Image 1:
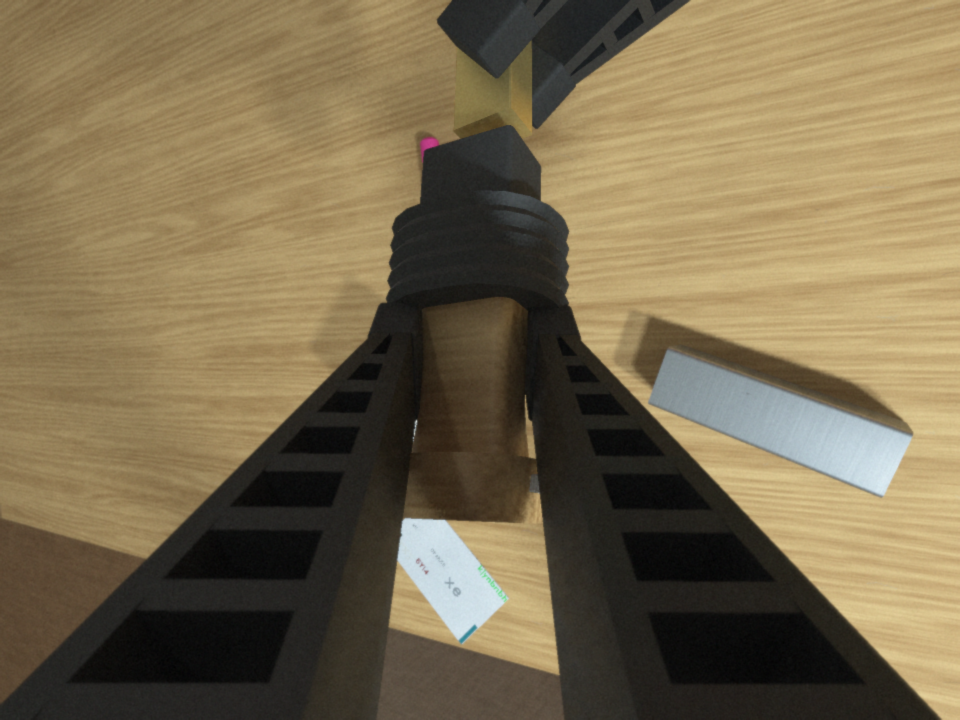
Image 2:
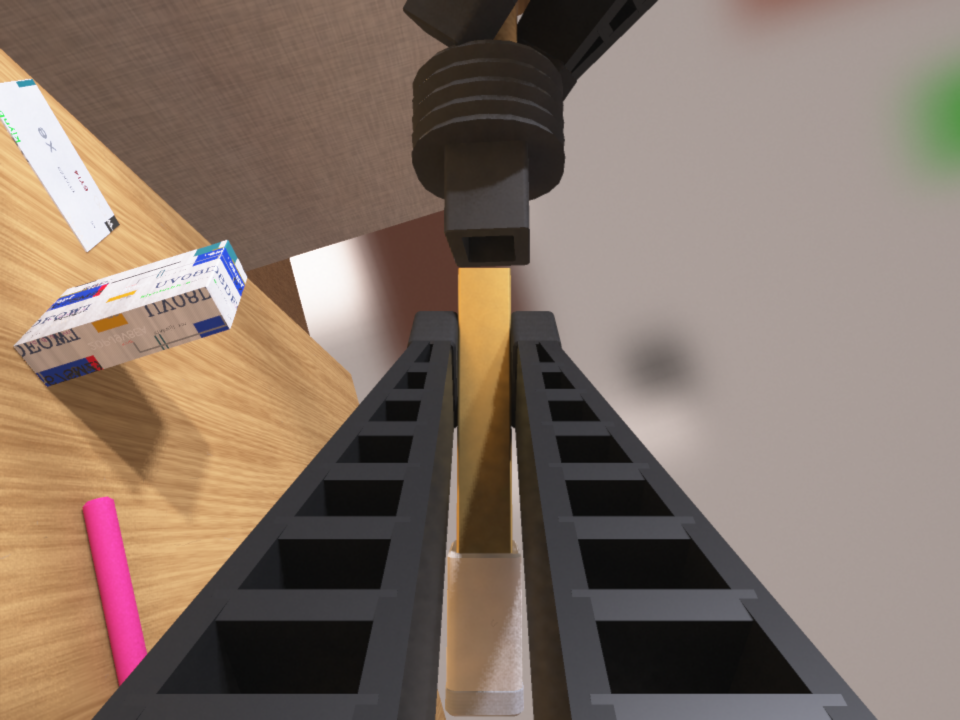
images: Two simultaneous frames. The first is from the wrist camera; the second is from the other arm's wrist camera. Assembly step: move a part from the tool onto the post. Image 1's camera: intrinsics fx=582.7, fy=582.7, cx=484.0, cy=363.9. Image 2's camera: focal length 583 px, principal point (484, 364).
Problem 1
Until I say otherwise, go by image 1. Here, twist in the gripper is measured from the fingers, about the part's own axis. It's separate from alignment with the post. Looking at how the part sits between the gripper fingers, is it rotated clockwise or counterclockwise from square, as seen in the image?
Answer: Counterclockwise
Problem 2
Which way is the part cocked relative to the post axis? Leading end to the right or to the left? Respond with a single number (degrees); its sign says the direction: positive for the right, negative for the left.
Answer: 1
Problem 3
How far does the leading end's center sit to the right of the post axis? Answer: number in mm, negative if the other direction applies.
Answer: -2
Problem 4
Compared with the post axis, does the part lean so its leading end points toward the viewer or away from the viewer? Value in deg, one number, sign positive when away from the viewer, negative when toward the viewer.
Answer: -1
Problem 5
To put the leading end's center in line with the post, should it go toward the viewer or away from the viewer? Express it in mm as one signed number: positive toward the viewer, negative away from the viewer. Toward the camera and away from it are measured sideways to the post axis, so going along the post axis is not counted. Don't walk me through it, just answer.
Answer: 0
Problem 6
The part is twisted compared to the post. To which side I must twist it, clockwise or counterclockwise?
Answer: Counterclockwise
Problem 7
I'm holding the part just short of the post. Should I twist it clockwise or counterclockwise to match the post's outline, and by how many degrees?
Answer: Counterclockwise, 4 degrees.
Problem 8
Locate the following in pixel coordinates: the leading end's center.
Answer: (483, 158)
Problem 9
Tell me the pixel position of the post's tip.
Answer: (492, 132)
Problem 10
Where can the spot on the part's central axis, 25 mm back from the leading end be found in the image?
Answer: (479, 255)
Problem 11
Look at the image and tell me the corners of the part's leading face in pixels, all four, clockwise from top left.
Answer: (421, 149), (511, 122), (543, 167), (459, 188)
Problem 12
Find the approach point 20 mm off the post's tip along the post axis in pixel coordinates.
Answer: (491, 206)
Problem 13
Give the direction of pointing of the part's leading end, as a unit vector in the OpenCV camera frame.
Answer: [0.04, -0.97, 0.25]
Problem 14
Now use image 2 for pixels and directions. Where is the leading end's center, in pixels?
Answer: (490, 249)
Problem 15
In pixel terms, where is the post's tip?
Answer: (484, 278)
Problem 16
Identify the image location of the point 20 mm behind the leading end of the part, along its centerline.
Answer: (489, 168)
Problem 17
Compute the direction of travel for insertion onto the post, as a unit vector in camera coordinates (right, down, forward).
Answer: [0.00, 0.99, -0.14]
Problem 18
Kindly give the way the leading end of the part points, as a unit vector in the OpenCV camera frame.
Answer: [0.01, 0.99, -0.17]
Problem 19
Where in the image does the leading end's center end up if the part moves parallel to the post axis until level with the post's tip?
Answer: (490, 281)
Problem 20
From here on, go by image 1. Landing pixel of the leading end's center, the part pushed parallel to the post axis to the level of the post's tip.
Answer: (483, 132)
